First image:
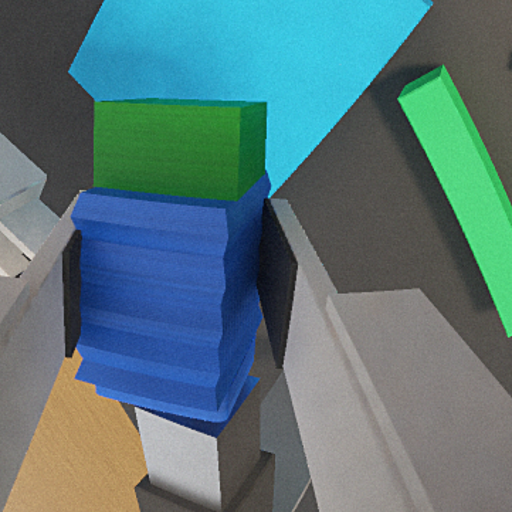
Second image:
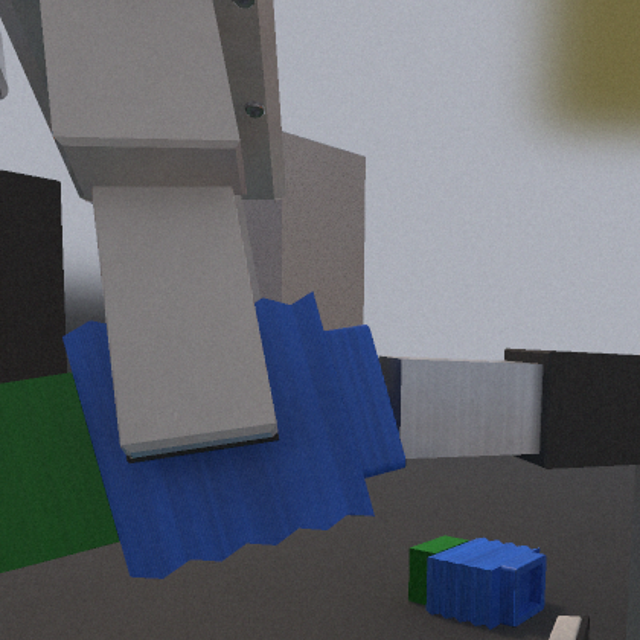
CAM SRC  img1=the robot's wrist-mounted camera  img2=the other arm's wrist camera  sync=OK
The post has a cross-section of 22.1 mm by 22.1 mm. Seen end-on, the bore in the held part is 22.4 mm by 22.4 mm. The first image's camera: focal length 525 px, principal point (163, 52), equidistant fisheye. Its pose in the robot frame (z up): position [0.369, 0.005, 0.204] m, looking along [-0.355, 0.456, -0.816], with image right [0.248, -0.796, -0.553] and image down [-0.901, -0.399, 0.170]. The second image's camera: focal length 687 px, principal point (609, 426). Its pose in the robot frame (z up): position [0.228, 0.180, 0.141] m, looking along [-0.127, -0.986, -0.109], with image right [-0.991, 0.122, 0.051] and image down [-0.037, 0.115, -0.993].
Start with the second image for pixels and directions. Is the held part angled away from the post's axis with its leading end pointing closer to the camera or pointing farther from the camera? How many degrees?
Closer, 1 deg

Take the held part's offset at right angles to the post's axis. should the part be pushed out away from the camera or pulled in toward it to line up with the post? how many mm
pushed out away from the camera, 5 mm

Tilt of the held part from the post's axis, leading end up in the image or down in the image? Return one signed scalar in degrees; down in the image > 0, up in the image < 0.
-13

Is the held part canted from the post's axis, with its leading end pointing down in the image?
No

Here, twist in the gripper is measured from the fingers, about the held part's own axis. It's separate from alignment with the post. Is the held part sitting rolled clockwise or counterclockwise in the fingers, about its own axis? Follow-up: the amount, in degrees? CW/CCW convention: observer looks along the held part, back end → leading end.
Clockwise, 18 deg

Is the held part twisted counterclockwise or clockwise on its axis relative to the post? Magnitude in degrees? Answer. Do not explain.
Counterclockwise, 13 deg

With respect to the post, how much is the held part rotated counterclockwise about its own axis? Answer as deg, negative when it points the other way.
13
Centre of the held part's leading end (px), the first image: (179, 377)
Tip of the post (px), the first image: (198, 393)
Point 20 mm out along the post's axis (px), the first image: (192, 333)
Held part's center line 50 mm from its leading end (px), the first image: (186, 181)
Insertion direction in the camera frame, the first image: [0.10, 0.99, 0.14]
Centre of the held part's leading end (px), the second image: (375, 404)
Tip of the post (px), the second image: (388, 404)
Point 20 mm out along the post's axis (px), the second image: (295, 404)
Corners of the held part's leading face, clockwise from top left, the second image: (368, 321), (408, 466), (380, 474), (347, 352)
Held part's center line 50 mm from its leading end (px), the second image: (110, 462)
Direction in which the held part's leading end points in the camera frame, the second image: [0.84, -0.23, 0.49]
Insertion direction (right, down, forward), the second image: [0.86, -0.01, 0.52]
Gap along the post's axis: 0.004 m
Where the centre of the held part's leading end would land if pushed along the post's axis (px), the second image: (393, 404)
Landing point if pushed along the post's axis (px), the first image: (180, 388)

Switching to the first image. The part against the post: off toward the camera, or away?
away
